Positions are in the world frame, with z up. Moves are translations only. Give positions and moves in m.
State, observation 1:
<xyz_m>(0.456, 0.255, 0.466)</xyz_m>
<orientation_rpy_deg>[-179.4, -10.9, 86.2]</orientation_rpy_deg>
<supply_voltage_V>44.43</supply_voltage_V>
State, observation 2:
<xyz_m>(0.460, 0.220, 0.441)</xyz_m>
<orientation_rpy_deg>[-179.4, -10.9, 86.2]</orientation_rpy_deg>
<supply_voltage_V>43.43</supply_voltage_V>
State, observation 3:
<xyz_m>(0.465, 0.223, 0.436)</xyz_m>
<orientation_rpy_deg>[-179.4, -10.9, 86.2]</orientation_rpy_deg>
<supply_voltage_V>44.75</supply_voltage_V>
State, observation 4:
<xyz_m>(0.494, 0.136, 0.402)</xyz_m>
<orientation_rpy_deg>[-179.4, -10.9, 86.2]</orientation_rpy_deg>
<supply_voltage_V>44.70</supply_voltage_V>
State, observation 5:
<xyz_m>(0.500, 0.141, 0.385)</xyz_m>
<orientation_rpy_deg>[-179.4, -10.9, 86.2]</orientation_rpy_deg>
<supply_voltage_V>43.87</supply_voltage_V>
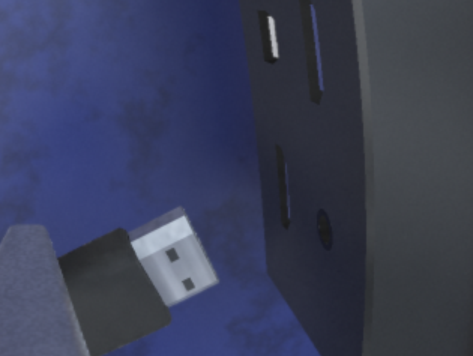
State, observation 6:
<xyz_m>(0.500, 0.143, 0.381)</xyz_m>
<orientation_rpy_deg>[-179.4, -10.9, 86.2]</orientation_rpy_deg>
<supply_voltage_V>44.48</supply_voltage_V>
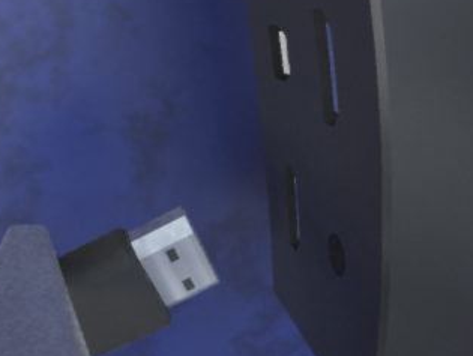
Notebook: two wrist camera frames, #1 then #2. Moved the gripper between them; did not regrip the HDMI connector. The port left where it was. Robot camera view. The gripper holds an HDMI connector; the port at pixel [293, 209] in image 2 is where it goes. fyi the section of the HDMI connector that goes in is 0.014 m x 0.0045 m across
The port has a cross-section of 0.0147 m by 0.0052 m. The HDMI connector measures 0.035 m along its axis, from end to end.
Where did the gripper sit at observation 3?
(0.465, 0.223, 0.436)
